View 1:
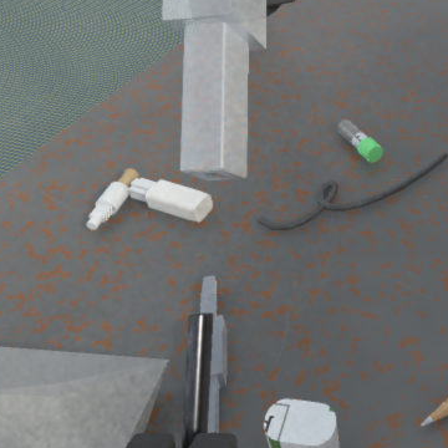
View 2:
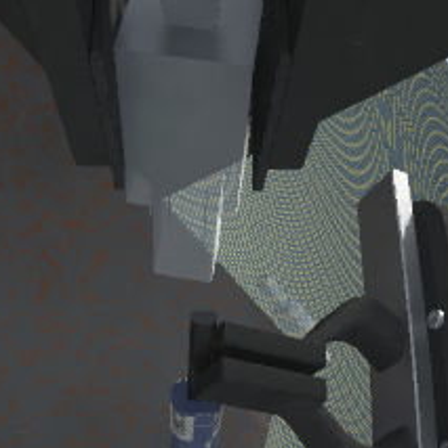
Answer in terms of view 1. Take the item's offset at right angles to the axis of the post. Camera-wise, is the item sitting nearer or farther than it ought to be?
farther
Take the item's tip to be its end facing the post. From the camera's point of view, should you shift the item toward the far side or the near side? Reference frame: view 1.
The near side
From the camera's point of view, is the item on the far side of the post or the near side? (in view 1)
The far side
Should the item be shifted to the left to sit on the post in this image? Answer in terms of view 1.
Yes
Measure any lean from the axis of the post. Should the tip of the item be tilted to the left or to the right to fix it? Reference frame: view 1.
The tip should be tilted to the left.
